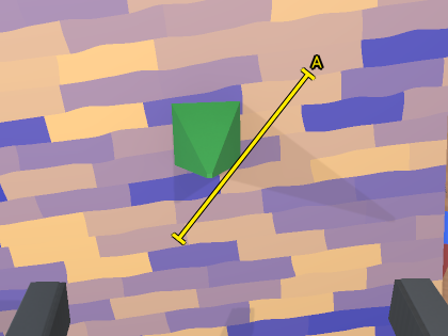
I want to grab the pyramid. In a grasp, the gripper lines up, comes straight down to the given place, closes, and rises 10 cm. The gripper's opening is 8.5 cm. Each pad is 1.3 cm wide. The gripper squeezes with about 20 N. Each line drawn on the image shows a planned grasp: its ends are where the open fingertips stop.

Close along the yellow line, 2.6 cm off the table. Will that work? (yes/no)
no
